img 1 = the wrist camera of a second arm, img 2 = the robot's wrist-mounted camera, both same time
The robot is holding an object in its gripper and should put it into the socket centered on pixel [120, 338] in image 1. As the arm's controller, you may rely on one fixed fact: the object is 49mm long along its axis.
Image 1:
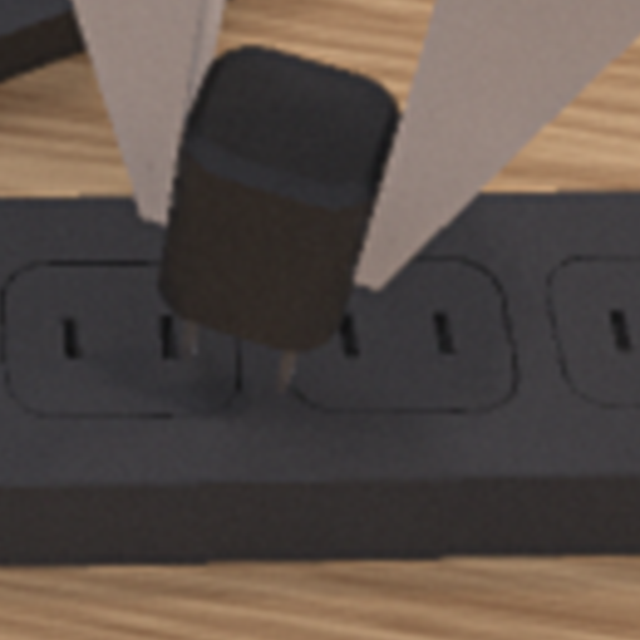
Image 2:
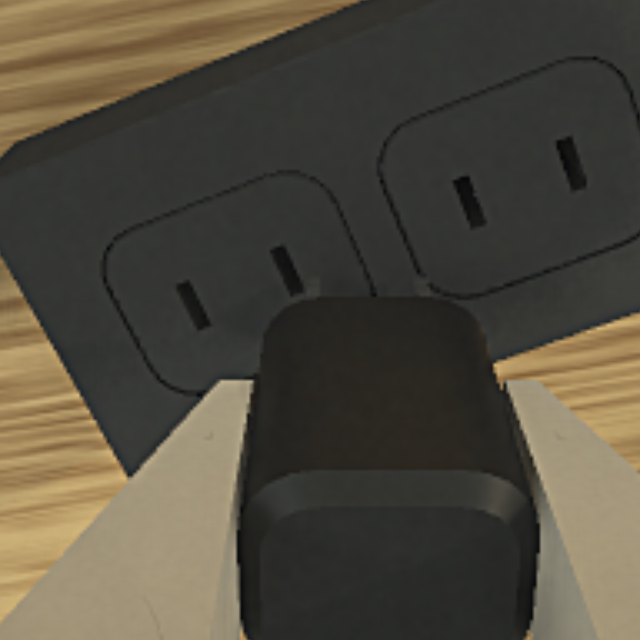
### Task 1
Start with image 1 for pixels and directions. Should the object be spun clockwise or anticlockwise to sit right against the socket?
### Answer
anticlockwise
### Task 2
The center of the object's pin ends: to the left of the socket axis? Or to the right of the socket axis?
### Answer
right
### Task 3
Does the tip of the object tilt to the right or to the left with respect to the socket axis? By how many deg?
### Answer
0°
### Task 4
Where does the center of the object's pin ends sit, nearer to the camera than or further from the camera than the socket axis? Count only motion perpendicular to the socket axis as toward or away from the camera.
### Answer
nearer
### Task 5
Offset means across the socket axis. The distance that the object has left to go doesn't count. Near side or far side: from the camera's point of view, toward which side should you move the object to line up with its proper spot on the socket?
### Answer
Far side
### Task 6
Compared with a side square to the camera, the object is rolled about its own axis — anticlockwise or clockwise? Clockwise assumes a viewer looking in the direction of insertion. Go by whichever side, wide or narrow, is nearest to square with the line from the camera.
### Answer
clockwise
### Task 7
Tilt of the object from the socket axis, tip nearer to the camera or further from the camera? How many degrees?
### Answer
further, 1°
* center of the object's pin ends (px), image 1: [237, 360]
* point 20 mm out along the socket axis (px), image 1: [135, 244]
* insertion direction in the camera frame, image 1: [-0.05, 0.50, 0.86]
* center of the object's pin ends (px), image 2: [367, 299]
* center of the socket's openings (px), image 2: [240, 288]
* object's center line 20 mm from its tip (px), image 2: [373, 389]
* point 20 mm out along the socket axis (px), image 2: [223, 370]
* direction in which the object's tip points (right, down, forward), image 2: [0.00, -0.36, 0.93]
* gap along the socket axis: 3 mm
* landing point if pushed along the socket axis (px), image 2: [366, 288]
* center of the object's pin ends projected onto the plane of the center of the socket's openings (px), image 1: [234, 373]
